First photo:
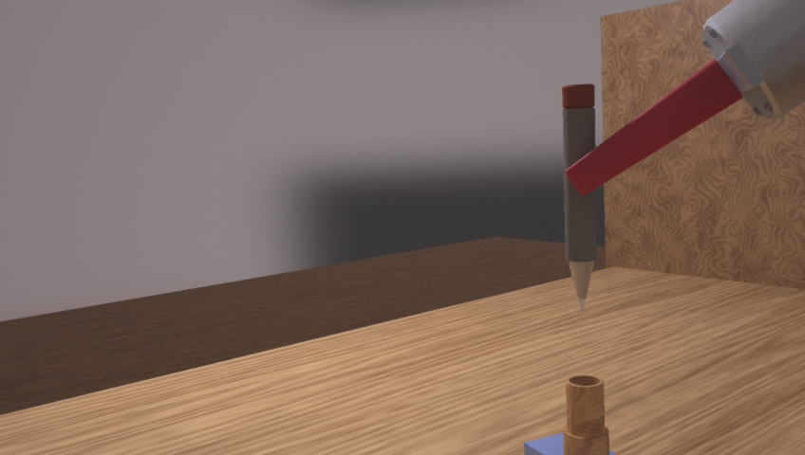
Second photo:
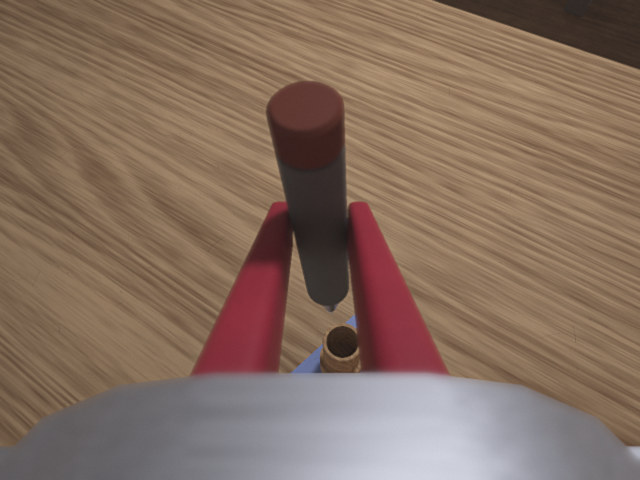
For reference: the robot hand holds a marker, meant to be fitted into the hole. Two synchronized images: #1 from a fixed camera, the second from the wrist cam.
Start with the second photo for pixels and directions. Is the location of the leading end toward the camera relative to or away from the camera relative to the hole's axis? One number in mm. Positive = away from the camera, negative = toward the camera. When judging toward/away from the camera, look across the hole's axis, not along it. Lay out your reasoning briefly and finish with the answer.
The second photo: leading end at (331, 312), hole at (342, 341)
The first photo: leading end at (582, 310), hole at (584, 380)
Let g be the gap along the axis, d the offset away from the second photo's camera, and s the offset to the right in the second photo
s ≈ -5.3 mm
In the second photo it looks 11.1 mm out along the axis: 0.31 g + 0.95 d + 0.04 s = 11.1
In the first photo it looks 34.2 mm out along the axis: 0.95 g + 0.04 d + 0.32 s = 34.2
Solving: g = 37.8 mm, d = -0.4 mm
=> -0.4

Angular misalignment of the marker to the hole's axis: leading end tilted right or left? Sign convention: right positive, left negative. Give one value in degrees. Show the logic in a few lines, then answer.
Leading end at (331, 312)
50 mm back along its center line: (323, 254)
If it were straight, that would be at (330, 252)
The difference has a component of 7.1 px left
At about 3.24 px/mm, that's 7.1 / 3.24 = 2.2 mm
Its tail end leans asin(2.2 / 50) = 3° that way, so its leading end points right
=> 3

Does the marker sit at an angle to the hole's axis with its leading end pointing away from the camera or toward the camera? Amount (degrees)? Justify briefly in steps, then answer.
If it were straight, the marker would be seen about 21° from end-on
It's seen about 21° from end-on
Its tail end leans 21 - 21 = 0°
=> 0 deg

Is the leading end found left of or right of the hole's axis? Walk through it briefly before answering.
Leading end at (331, 312), hole at (342, 341)
Gap along the axis ≈ 37.9 mm
Pushed straight in, it lands at (331, 341)
Its miss has a component of 11.0 px left
Scale that way ≈ 2.1 px/mm
Offset = 11.0 / 2.1 = 5.2 mm
=> Left

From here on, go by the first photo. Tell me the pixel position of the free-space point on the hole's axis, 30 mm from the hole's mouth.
(583, 323)

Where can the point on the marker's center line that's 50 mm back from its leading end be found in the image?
(580, 211)

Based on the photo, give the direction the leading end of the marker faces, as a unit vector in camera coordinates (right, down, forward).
[0.05, 0.99, 0.16]

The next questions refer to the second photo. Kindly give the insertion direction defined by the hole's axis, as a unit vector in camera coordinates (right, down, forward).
[0.02, 0.51, 0.86]

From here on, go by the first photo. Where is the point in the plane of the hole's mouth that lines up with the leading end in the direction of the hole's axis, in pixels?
(583, 383)
